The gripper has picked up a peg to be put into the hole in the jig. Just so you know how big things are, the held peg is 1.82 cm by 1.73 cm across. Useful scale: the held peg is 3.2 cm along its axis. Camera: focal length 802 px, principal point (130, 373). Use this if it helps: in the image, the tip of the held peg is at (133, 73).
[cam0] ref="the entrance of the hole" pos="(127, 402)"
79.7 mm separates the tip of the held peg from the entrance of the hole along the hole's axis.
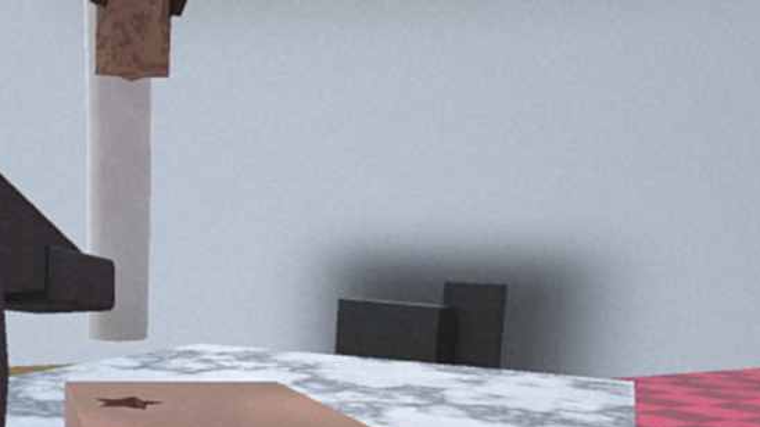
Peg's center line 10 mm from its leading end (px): (134, 29)
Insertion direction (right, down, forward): [-0.03, 0.99, 0.15]
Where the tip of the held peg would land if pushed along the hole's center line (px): (125, 398)
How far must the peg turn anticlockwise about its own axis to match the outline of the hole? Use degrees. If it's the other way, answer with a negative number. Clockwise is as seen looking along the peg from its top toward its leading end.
-13.2
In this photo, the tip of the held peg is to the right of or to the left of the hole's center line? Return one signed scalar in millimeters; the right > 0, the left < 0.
-0.6
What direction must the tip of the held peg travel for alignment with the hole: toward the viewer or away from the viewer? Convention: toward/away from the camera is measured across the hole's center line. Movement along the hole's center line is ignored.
Toward
